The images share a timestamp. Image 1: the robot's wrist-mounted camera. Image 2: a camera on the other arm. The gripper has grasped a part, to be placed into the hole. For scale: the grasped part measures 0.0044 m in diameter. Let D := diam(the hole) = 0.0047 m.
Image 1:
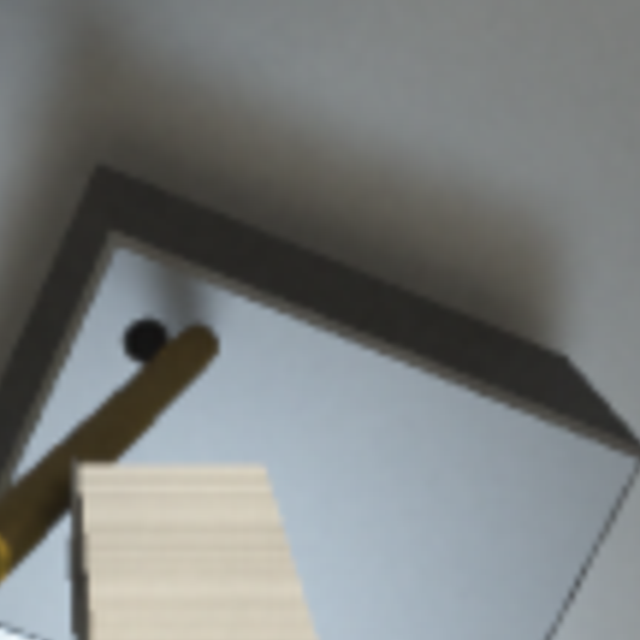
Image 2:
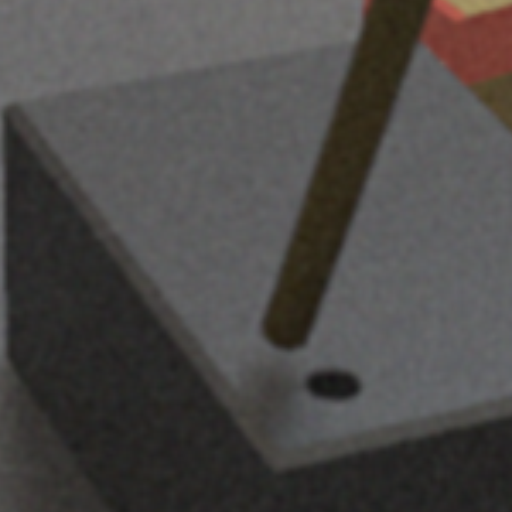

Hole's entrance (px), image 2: (333, 384)
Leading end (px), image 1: (199, 344)
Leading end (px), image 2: (284, 332)
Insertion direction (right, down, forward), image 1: [-0.01, -0.20, 0.98]
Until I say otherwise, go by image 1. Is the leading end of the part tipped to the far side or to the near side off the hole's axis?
Far side
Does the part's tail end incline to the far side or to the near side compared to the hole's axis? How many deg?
Near side, 11.8°
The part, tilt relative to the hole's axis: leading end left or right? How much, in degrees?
Right, 15.6°
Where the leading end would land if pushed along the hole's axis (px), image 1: (196, 334)
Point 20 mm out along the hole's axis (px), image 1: (163, 413)
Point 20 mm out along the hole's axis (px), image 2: (353, 176)
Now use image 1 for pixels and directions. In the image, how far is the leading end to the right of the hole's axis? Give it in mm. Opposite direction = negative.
5.1
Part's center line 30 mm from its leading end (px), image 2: (371, 85)
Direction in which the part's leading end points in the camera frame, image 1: [0.30, -0.07, 0.95]
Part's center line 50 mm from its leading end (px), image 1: (61, 478)
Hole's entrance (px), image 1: (146, 341)
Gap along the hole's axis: 3.1 mm
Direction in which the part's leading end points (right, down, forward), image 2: [-0.20, 0.46, 0.86]
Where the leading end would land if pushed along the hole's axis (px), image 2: (282, 362)
